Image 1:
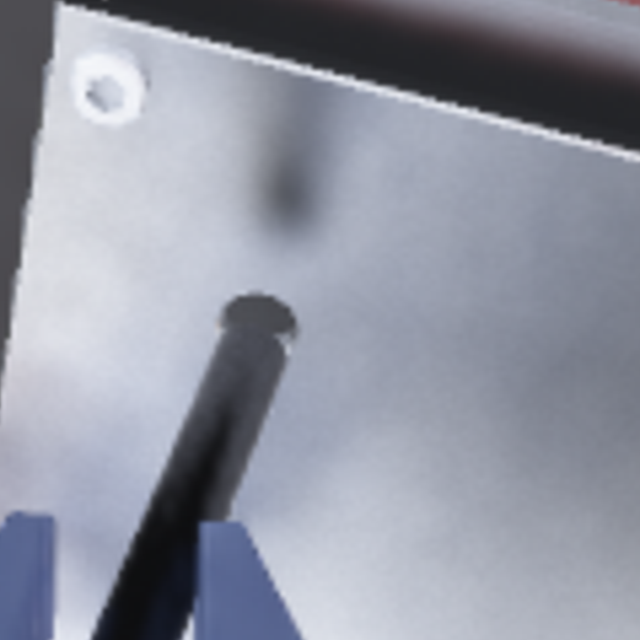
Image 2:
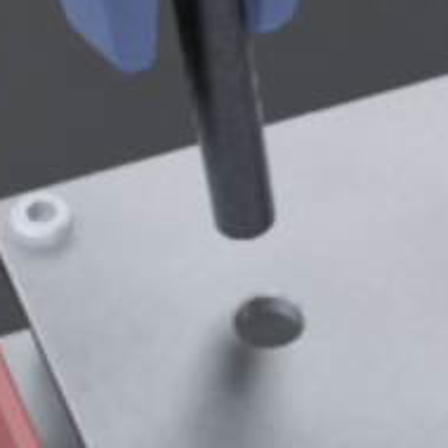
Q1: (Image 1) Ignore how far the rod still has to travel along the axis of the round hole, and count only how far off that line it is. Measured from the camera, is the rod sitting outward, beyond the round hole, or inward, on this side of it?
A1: Inward

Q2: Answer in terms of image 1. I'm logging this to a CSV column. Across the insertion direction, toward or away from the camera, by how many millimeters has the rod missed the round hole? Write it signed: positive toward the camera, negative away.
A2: 5.7

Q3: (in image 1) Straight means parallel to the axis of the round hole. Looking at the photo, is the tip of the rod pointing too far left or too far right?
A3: It's pointing too far right.
